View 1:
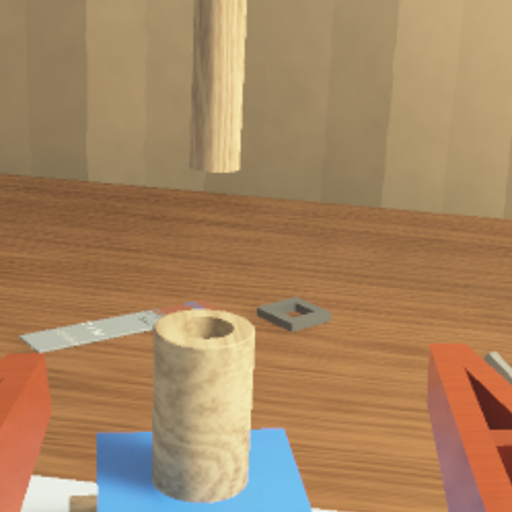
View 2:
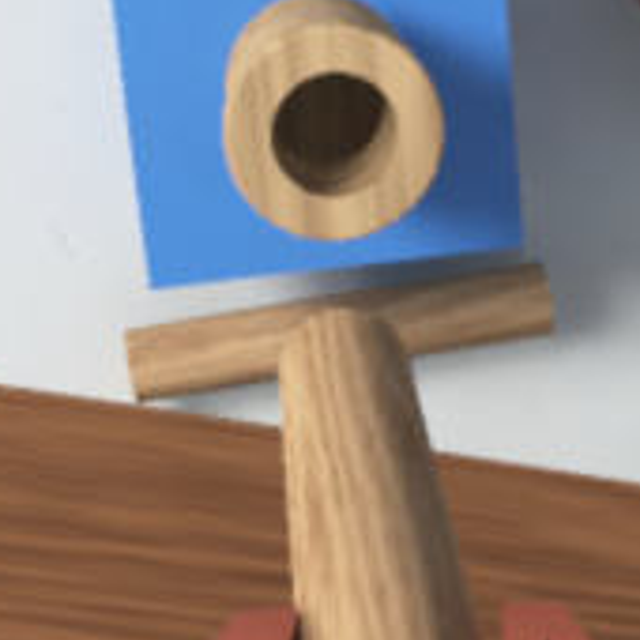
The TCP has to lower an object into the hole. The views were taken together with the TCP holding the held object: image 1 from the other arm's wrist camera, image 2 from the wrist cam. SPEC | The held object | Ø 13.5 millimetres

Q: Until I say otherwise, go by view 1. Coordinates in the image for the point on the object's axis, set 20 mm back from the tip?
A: [217, 92]

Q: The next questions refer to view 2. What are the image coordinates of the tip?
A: [344, 369]

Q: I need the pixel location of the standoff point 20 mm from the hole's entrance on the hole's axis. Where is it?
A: [344, 165]

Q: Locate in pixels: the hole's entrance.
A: [335, 134]

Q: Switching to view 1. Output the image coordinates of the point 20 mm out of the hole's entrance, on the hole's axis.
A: [207, 256]

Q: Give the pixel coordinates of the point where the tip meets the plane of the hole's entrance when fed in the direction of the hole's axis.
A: [209, 303]

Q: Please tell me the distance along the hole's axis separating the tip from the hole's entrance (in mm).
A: 39.4

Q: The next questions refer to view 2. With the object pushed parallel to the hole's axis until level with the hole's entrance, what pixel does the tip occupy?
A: [325, 274]

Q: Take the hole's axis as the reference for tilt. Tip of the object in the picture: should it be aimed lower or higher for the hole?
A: lower

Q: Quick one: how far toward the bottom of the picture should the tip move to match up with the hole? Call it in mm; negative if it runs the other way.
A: -17.7

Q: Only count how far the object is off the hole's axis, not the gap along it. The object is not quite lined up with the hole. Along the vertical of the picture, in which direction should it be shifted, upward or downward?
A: Upward

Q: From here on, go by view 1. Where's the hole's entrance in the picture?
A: [204, 327]

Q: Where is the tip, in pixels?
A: [214, 167]

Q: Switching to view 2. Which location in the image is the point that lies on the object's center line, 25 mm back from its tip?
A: [359, 466]

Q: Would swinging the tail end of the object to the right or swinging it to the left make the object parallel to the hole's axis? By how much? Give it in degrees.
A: 0°

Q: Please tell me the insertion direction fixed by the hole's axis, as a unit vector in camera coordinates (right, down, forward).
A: [-0.14, -0.41, 0.90]

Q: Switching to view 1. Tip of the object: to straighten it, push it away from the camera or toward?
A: Away

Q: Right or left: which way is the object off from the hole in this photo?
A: It's off to the right.

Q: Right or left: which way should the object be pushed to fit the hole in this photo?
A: It should be pushed to the left.
